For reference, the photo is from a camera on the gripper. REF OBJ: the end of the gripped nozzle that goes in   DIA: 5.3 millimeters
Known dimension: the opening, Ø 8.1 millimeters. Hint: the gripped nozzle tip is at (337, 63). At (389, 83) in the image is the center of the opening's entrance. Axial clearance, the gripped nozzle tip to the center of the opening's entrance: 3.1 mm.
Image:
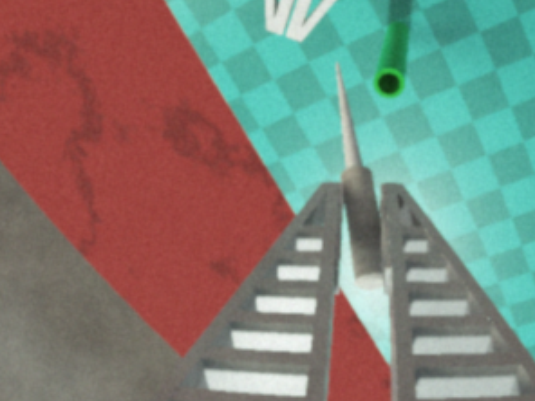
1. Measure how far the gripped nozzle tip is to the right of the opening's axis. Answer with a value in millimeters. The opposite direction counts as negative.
-19.1
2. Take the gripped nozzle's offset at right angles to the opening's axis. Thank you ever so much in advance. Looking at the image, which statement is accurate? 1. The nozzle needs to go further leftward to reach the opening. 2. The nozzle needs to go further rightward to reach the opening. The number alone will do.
2
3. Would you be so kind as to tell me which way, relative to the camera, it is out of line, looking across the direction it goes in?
Toward the camera
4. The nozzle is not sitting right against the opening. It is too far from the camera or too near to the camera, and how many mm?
Too near to the camera, by 2.0 mm.
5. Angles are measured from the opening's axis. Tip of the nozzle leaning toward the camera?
Yes
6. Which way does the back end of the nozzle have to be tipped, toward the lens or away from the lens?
Toward the lens
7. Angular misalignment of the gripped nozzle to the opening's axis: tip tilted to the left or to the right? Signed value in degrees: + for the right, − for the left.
-21.1
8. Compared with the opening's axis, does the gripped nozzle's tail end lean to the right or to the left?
Right
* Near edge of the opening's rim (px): (392, 73)
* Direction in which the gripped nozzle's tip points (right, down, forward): [-0.07, -0.82, 0.57]
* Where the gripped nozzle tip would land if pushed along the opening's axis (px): (338, 60)
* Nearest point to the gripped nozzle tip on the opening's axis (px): (388, 86)
